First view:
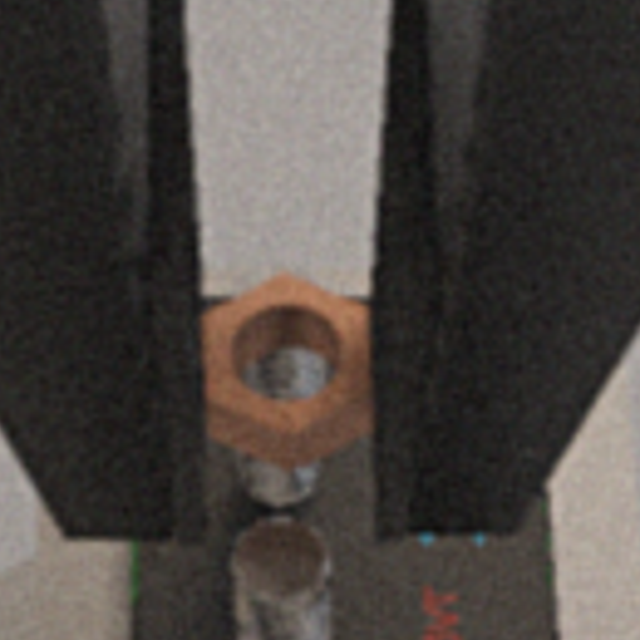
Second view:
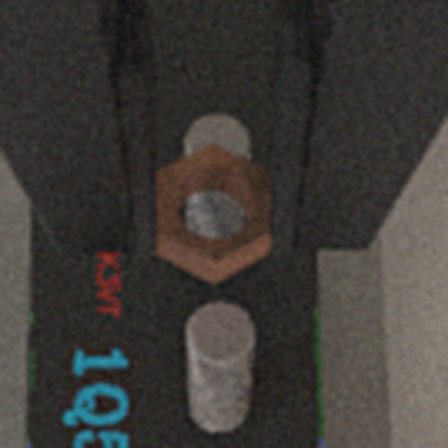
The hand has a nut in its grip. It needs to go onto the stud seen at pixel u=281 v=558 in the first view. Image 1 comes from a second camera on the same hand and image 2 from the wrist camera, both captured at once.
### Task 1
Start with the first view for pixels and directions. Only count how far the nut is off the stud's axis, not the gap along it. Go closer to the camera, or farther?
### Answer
Closer.
